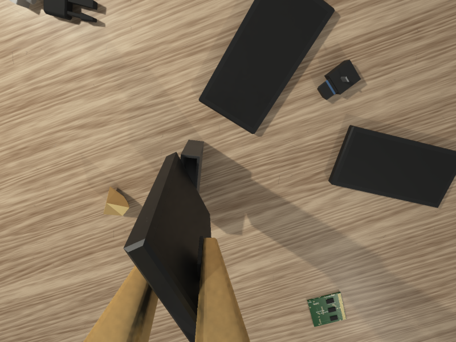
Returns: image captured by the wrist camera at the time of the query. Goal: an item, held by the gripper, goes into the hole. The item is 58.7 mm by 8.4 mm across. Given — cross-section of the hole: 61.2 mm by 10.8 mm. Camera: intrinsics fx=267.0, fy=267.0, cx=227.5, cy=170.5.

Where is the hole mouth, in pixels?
(187, 194)
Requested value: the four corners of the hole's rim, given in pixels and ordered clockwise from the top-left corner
(183, 157), (197, 158), (191, 227), (178, 226)
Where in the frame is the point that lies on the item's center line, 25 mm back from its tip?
(187, 199)
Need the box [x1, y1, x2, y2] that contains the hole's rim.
[178, 157, 197, 227]
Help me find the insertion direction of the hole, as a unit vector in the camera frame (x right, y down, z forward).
[-0.02, -0.33, 0.94]
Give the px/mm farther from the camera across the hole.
1.1
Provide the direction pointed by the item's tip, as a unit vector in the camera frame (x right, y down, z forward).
[-0.09, -0.32, 0.94]
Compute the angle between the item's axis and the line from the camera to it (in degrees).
22
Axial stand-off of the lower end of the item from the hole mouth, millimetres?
1.0 mm
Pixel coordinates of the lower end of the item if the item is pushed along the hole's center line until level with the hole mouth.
(189, 185)
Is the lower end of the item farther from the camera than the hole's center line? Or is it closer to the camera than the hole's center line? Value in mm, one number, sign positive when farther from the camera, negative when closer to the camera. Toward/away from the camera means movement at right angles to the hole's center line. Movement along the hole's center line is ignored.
-7.8
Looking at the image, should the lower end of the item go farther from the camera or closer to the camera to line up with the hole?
Farther
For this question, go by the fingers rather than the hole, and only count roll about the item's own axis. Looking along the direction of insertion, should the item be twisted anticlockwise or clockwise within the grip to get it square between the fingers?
clockwise
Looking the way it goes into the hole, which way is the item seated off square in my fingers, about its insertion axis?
Counterclockwise
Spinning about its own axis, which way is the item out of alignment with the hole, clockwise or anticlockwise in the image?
It's out anticlockwise.
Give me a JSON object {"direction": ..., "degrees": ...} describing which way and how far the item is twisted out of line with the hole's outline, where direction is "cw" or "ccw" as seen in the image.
{"direction": "ccw", "degrees": 31}
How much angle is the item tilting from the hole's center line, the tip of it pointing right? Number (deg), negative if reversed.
-4
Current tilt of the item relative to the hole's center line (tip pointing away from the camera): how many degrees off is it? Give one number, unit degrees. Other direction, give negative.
1
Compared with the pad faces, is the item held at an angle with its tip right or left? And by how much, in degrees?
4 degrees left
